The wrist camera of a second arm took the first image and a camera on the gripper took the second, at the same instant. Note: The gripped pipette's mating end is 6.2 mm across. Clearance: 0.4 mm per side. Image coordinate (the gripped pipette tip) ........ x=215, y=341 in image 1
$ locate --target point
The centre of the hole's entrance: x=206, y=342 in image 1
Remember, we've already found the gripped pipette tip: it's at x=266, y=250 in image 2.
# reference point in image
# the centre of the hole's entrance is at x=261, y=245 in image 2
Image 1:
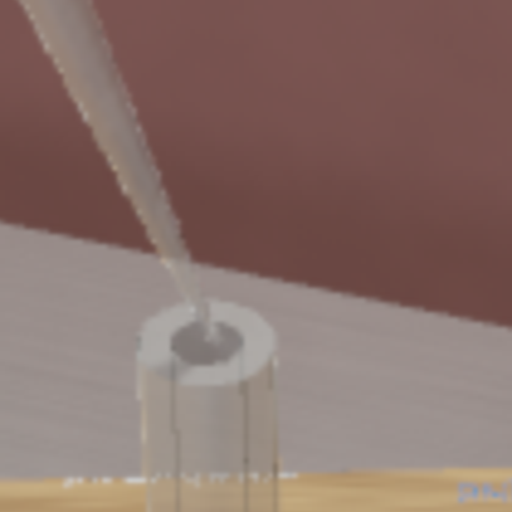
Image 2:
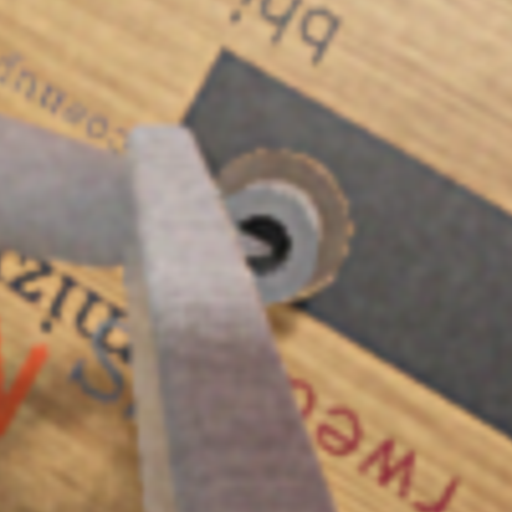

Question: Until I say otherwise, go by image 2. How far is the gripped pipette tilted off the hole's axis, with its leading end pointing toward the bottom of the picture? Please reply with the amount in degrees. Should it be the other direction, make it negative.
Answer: 7
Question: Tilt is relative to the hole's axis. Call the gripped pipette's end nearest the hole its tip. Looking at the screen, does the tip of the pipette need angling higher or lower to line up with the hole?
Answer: Higher
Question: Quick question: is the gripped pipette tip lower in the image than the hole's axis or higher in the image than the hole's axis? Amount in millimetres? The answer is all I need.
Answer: Lower, 1 mm
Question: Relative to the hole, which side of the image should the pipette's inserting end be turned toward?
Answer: Left
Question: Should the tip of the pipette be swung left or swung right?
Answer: It should be swung left.
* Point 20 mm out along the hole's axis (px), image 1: x=199, y=169
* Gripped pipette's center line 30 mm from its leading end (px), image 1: x=101, y=97
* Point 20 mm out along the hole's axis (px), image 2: x=255, y=254
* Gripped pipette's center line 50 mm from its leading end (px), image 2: x=95, y=207
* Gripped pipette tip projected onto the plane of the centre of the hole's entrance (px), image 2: x=266, y=250
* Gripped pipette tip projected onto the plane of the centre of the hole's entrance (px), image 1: x=215, y=343
